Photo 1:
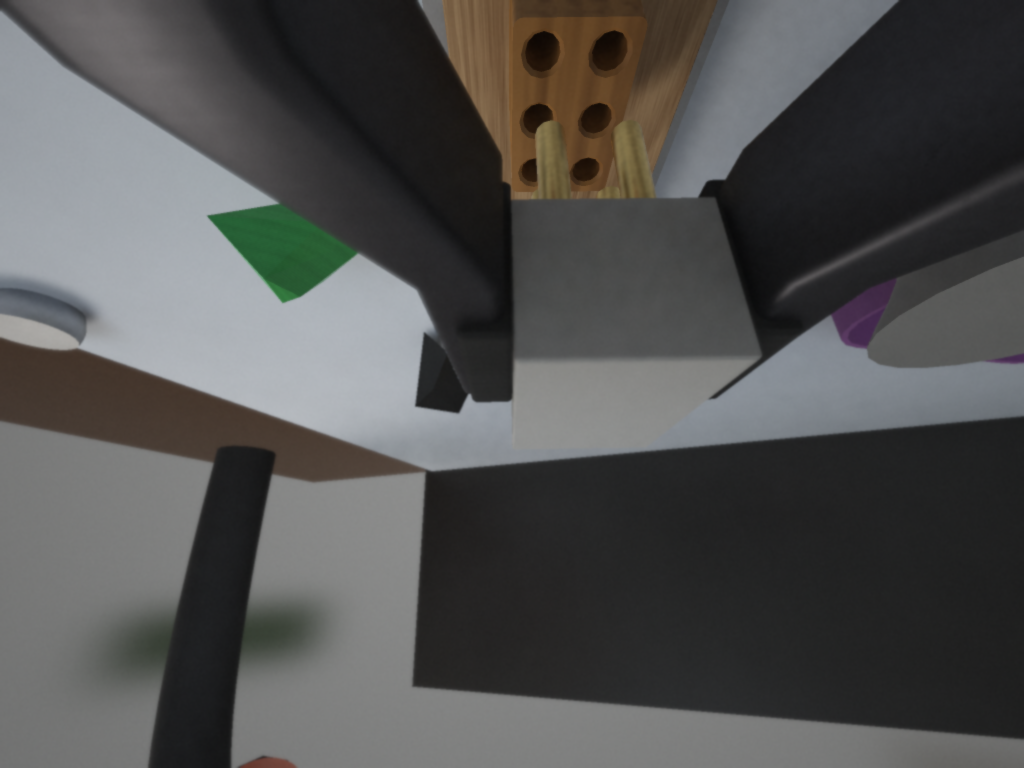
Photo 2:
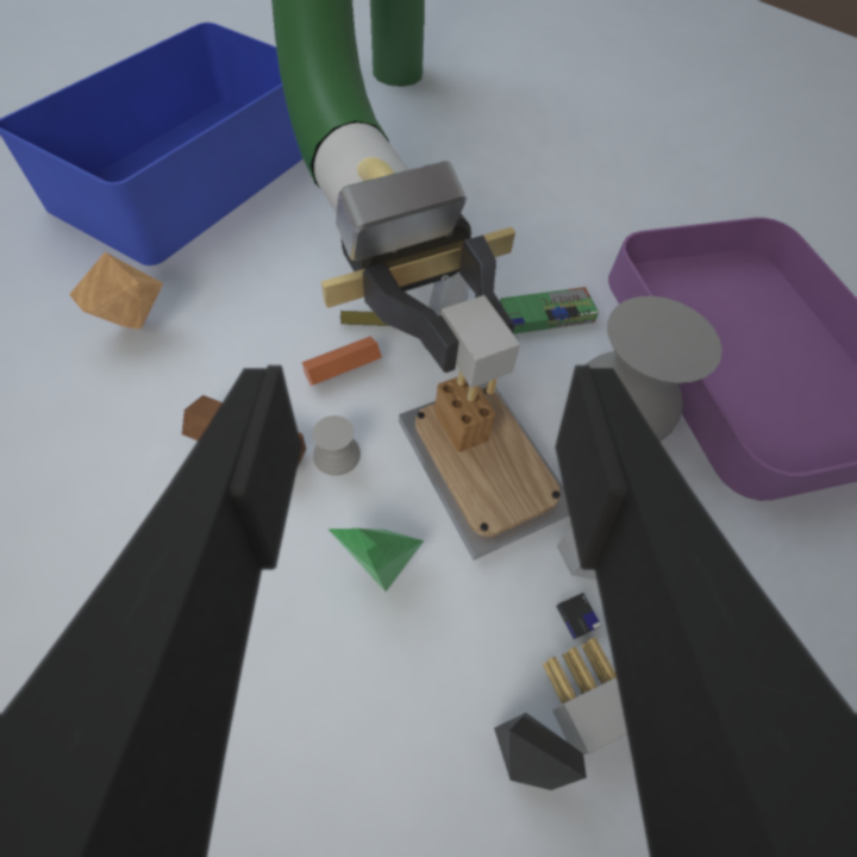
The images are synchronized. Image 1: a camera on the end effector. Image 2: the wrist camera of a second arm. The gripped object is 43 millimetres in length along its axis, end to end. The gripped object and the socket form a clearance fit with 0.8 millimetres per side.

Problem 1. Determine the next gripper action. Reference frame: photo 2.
It's lined up and straight, so push it straight in.
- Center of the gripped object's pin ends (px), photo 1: [576, 197]
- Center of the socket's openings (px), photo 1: [567, 121]
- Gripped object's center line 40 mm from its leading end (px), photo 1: [598, 398]
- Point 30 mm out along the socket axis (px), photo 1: [581, 234]
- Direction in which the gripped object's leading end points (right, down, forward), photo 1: [-0.02, -0.92, 0.40]
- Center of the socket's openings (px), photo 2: [466, 399]
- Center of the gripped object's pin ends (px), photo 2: [470, 378]
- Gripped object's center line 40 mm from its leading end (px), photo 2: [479, 330]
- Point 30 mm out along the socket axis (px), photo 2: [472, 367]
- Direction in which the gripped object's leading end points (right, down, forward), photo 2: [-0.05, 0.54, 0.84]
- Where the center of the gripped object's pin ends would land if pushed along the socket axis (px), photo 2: [466, 399]
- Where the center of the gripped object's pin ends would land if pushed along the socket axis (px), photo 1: [567, 123]

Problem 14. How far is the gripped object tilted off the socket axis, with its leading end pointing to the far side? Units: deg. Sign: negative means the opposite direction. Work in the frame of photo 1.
0
